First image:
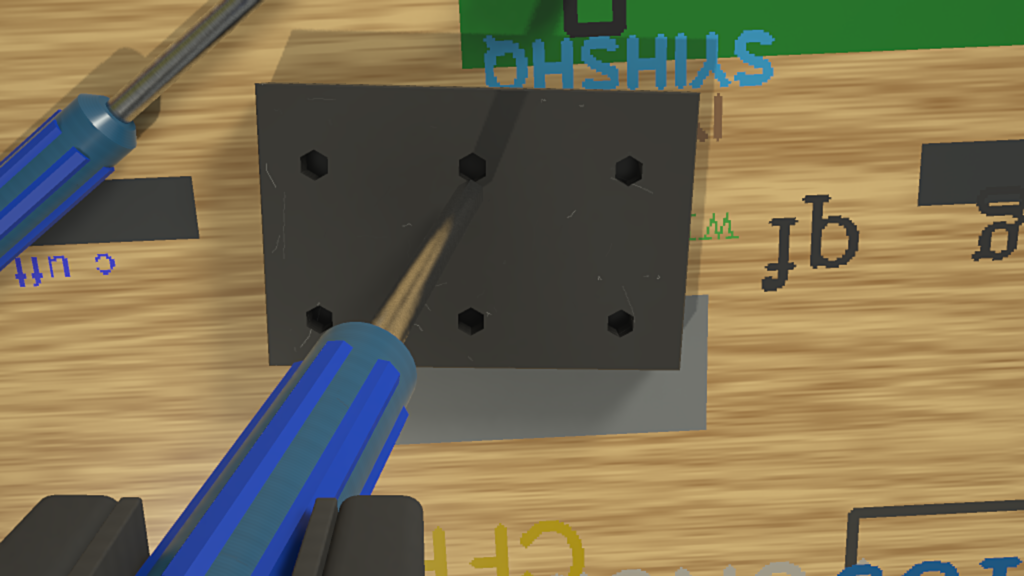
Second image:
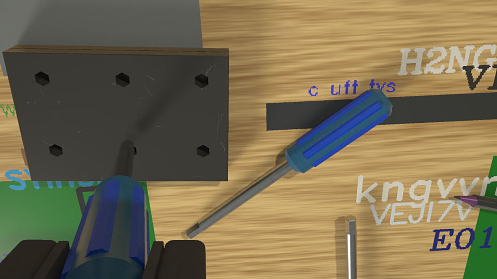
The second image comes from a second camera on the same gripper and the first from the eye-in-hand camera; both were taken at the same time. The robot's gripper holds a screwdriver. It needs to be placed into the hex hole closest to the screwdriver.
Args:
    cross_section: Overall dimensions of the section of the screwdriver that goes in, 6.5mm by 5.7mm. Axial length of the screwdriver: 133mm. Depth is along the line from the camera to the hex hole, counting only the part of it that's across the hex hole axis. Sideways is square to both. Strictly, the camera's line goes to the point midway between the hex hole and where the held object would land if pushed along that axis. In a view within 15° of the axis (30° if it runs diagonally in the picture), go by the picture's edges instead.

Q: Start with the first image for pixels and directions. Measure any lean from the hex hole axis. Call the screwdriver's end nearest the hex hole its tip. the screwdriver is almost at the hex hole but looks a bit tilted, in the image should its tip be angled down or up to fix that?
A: its tip should be angled down.
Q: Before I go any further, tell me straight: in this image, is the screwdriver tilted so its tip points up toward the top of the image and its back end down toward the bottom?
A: Yes
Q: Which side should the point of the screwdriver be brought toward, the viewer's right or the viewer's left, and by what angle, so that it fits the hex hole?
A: The viewer's left, 11°
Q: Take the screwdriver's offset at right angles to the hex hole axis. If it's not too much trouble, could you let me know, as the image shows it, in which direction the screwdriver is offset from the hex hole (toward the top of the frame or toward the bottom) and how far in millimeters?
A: Toward the bottom of the frame, 5 mm
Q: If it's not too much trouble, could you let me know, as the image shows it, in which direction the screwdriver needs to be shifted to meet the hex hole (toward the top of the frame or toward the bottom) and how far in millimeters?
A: Toward the top of the frame, 5 mm
